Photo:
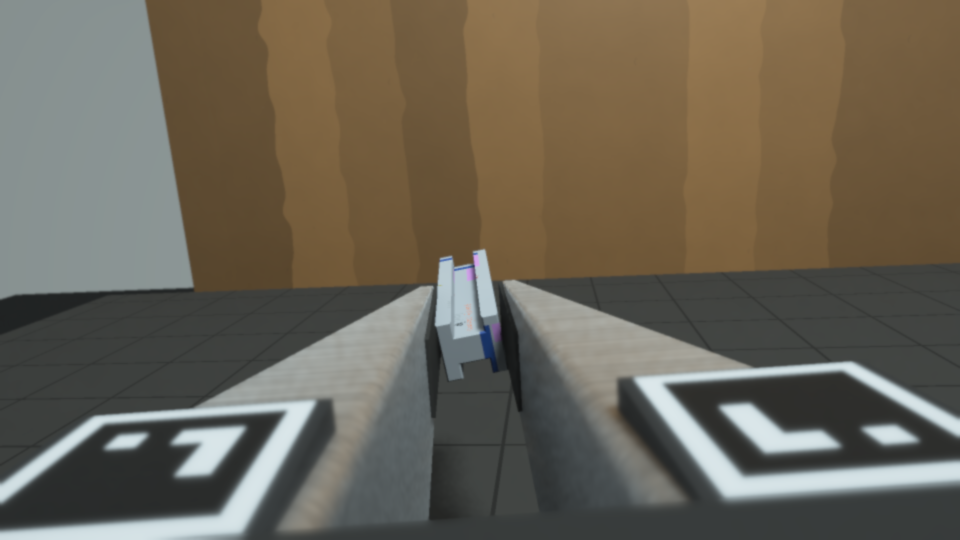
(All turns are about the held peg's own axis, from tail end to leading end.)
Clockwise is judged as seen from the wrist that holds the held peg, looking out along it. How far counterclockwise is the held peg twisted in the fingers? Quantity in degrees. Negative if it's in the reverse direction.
8
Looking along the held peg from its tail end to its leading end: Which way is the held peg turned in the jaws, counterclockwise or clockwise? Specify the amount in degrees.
counterclockwise, 8°
